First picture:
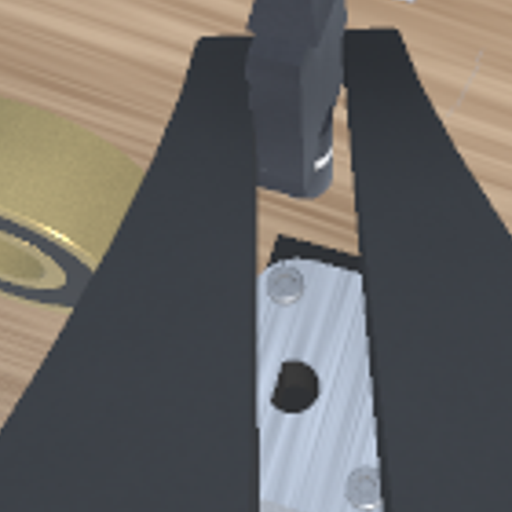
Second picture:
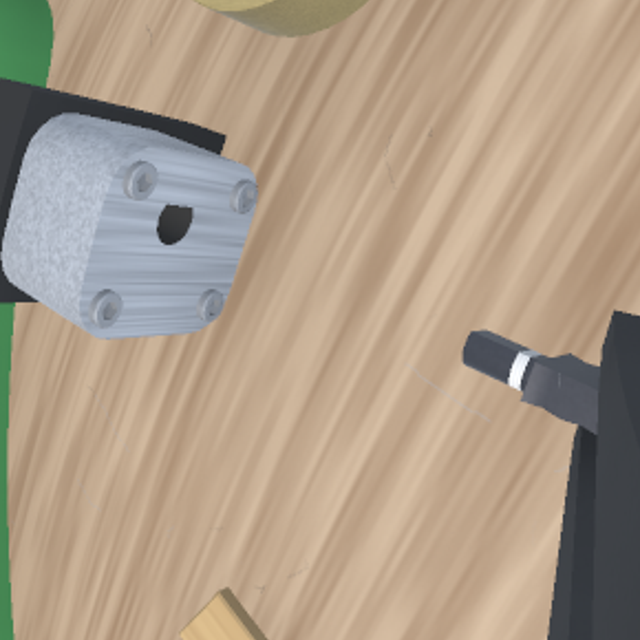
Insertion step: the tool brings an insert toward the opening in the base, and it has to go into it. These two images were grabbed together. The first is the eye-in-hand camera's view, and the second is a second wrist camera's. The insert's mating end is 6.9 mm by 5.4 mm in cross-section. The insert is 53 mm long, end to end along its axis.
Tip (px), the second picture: (473, 342)
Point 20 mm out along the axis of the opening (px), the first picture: (289, 339)
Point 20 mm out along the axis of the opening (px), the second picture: (264, 262)
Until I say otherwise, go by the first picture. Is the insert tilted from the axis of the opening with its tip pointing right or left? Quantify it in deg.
0.0°
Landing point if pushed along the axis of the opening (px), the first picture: (310, 331)
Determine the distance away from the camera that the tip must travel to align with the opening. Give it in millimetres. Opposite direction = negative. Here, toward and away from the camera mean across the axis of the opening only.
-8
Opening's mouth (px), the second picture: (175, 221)
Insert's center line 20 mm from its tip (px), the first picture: (301, 90)
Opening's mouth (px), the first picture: (292, 386)
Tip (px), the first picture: (304, 175)
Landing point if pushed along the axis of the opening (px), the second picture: (210, 224)
